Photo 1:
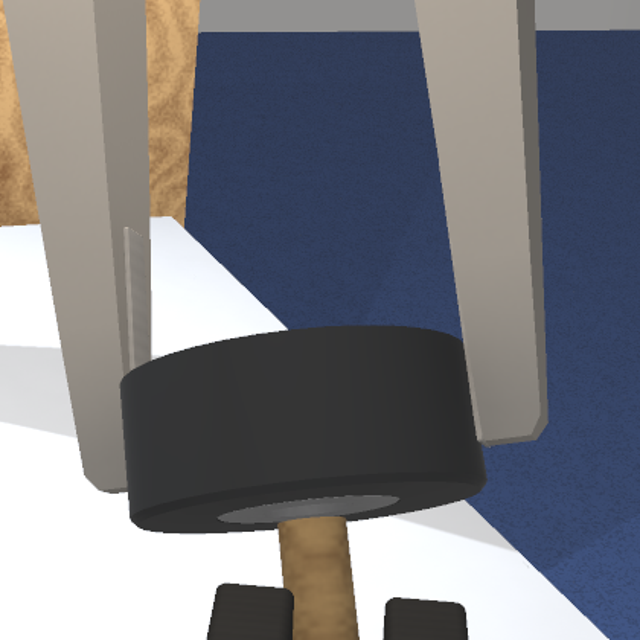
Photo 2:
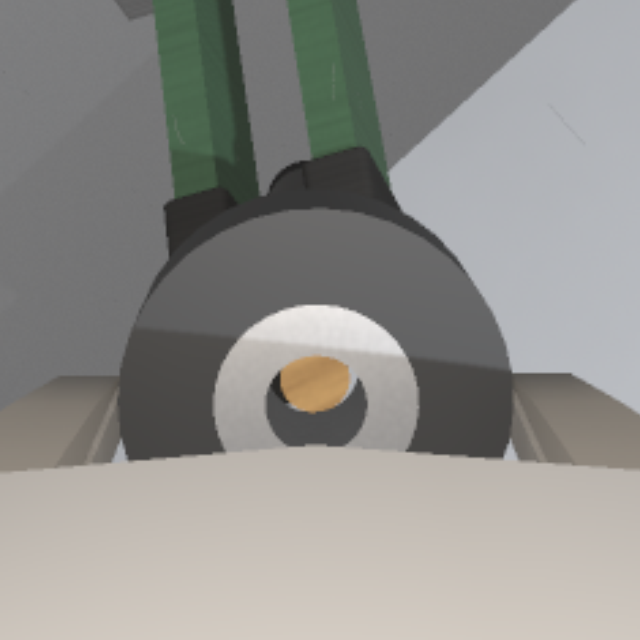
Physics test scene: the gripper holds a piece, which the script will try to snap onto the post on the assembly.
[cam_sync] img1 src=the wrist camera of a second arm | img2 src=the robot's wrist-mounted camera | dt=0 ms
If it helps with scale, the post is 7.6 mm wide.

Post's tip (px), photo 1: [311, 521]
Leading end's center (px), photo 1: [308, 510]
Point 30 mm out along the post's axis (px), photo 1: [285, 263]
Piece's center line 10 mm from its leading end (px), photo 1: [297, 419]
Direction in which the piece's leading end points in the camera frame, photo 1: [0.09, 0.94, -0.32]
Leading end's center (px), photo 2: [312, 367]
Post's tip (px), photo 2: [315, 379]
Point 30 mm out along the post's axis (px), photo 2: [318, 466]
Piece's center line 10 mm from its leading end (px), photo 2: [314, 390]
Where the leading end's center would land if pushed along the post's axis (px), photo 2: [312, 364]
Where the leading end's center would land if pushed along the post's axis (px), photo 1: [309, 519]
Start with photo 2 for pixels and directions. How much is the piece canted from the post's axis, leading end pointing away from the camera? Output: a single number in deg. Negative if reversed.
1
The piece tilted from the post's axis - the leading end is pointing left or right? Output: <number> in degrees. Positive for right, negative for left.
-1
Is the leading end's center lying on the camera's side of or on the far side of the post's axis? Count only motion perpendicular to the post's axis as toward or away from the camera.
Camera's side
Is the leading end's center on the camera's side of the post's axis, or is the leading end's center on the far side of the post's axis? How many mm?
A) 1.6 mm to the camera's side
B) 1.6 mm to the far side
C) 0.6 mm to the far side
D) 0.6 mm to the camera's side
A
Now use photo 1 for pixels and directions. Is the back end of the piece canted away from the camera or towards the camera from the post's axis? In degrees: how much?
Towards, 1 deg
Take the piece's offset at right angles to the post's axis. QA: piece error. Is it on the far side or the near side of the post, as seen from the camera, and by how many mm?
Near side, 1.6 mm
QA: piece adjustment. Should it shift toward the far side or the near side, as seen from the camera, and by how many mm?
Far side, 1.6 mm
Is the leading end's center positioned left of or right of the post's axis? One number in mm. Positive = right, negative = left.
-0.2
